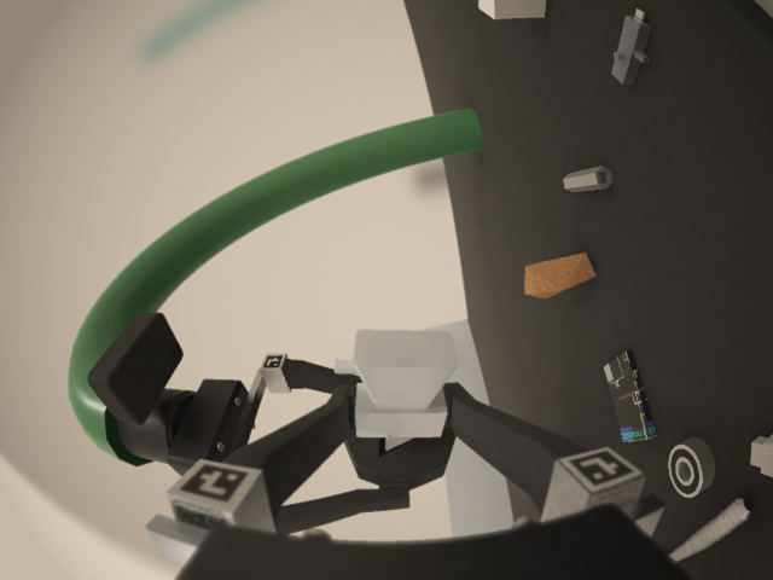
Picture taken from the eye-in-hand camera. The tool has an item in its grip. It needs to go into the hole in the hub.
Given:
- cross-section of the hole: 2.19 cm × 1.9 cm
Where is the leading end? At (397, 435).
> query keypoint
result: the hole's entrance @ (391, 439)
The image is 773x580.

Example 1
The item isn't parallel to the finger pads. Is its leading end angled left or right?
left

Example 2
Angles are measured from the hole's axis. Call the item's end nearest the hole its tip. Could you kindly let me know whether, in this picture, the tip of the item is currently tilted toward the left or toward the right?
The tip is tilted toward the left.

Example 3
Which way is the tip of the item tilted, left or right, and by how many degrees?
Left, 2 degrees
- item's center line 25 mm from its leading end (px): (400, 406)
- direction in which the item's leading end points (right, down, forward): [-0.03, 0.85, 0.52]
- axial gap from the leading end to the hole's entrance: 5.0 mm
